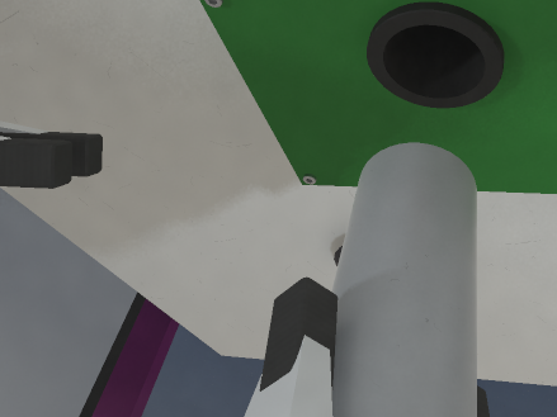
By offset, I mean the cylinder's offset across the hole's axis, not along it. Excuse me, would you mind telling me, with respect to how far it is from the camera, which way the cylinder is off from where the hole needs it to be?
Too far from the camera

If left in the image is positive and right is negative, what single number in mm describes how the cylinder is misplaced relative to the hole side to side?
-2 mm

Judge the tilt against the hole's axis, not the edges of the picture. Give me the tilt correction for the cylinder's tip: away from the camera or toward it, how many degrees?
Toward the camera, 18°

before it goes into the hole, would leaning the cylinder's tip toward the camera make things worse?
no

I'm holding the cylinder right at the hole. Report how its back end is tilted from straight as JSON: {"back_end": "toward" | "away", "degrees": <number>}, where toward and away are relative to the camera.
{"back_end": "toward", "degrees": 18}

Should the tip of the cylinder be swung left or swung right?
It should be swung right.
